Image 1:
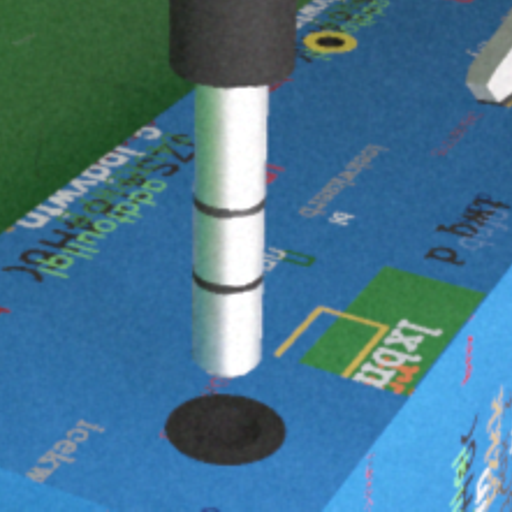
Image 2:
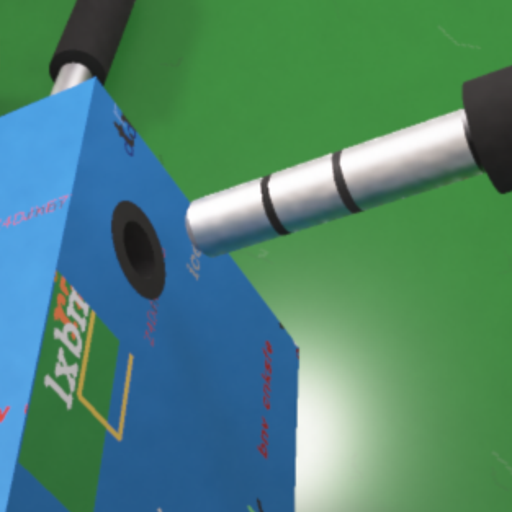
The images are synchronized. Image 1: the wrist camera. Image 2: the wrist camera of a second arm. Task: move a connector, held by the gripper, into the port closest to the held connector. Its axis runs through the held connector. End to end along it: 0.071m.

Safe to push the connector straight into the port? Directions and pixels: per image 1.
Yes. It's lined up and straight, so slide it straight in.
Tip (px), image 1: [226, 364]
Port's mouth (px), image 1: [225, 429]
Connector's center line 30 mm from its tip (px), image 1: [232, 63]
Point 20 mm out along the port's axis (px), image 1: [229, 236]
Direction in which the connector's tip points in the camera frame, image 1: [0.00, 0.96, 0.29]
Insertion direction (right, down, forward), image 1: [0.00, 0.96, 0.29]
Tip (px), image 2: [195, 231]
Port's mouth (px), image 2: [139, 249]
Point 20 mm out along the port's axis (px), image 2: [312, 193]
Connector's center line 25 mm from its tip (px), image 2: [430, 155]
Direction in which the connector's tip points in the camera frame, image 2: [-0.79, 0.28, 0.54]
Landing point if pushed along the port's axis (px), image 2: [139, 249]
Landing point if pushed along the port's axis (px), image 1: [224, 429]
